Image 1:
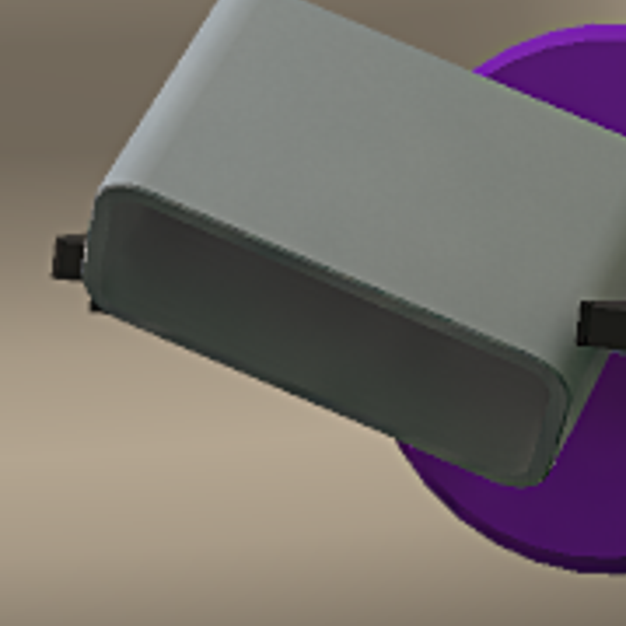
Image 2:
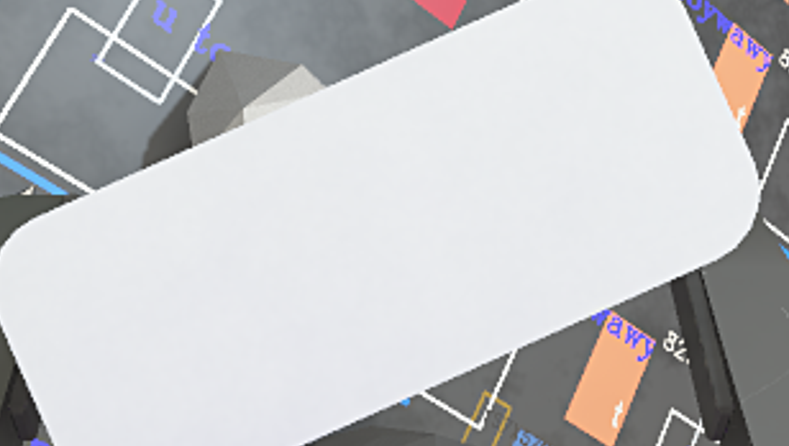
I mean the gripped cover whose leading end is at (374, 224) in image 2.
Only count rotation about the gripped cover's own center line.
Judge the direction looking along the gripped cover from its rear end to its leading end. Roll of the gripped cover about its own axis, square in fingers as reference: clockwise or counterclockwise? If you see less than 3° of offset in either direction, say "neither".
counterclockwise
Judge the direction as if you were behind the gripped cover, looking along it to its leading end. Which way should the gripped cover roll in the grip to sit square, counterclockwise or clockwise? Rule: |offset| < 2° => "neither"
clockwise
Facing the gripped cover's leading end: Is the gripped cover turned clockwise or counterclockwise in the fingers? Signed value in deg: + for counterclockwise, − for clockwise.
-24
